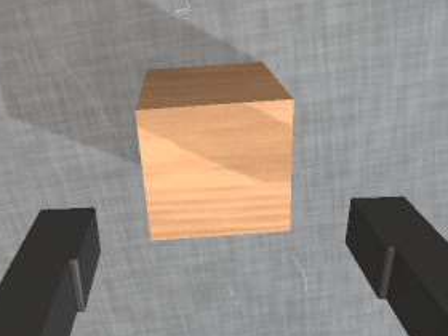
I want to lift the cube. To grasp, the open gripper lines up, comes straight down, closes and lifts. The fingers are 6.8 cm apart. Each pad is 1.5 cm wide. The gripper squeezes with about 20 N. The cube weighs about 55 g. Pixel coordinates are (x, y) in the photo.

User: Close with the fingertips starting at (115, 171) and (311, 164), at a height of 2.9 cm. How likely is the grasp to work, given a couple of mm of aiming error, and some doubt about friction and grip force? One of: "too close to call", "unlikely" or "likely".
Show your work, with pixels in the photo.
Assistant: Way in: clear.
The fingers overlap it by 1.6 cm from their tips.
Width at the pads: 4.5 cm
Once gripped, the pads press on it head-on.
Weight: about 55 g
Center of mass: (211, 142), 0.7 cm horizontally from the middle of where it's gripped
The pads can hold that.
Answer: likely
